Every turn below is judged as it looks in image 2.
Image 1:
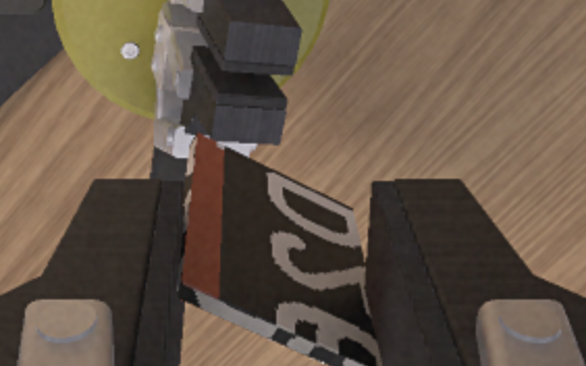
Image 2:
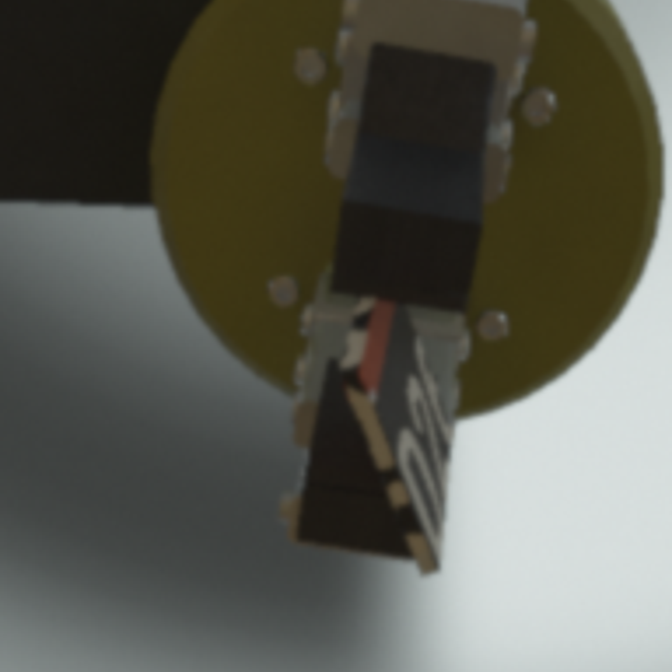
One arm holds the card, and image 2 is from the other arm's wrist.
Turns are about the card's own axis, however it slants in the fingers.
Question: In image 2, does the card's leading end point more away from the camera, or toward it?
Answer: toward
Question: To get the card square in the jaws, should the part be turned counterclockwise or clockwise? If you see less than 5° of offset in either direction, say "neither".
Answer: clockwise
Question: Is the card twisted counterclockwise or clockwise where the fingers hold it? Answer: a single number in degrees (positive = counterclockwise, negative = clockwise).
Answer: 29
